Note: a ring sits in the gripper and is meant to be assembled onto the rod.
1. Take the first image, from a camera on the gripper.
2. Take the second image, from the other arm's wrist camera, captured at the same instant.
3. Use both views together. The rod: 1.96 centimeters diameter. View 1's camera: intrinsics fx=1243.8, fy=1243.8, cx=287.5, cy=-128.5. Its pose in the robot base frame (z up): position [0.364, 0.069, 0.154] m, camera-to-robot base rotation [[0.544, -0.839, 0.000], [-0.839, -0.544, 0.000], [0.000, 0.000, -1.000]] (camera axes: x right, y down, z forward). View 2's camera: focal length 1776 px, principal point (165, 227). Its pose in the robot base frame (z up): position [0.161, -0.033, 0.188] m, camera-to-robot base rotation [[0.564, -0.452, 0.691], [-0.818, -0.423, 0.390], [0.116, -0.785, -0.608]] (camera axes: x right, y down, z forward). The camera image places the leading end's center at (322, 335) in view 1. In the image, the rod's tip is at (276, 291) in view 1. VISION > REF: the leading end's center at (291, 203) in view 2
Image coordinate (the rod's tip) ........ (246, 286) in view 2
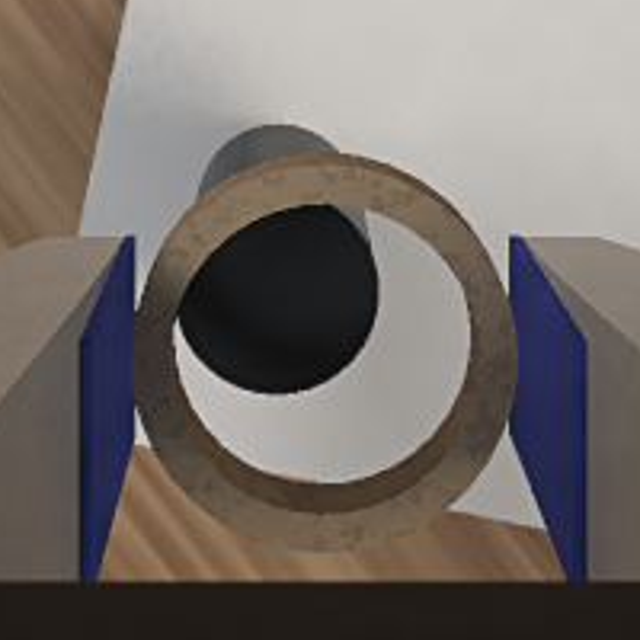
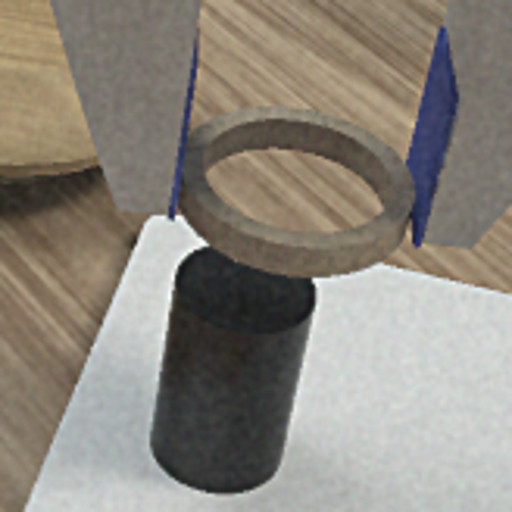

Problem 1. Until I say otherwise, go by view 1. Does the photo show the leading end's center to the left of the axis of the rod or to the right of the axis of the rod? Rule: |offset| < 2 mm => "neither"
Right

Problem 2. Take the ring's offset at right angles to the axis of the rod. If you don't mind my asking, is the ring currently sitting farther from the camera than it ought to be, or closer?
closer

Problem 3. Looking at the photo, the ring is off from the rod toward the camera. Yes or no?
Yes
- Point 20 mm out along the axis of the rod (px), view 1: (273, 377)
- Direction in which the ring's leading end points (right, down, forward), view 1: [0.00, 0.00, 1.00]
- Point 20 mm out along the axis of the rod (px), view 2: (268, 167)
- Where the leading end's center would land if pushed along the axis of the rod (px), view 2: (275, 284)
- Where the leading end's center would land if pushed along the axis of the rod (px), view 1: (318, 281)
